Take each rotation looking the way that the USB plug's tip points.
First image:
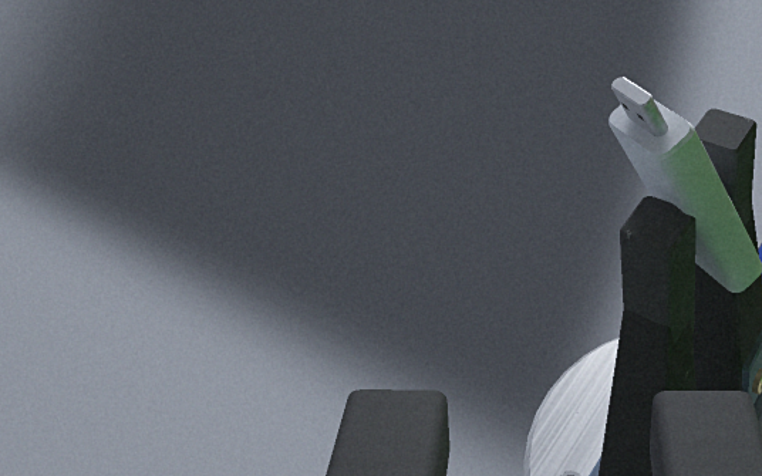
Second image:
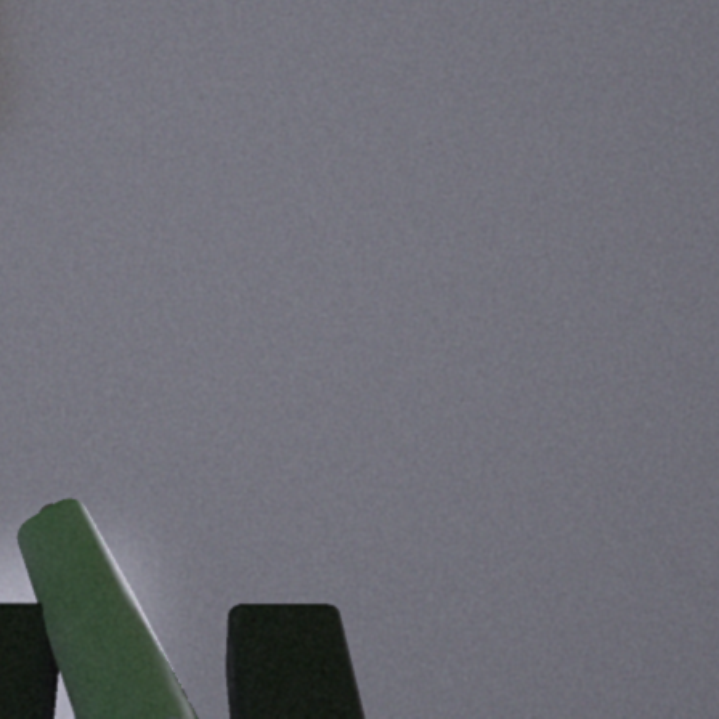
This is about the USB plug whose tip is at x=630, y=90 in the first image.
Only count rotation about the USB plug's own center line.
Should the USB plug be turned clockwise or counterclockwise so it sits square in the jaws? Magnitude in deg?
clockwise, 27°
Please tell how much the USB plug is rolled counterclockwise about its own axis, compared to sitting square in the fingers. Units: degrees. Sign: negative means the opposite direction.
27
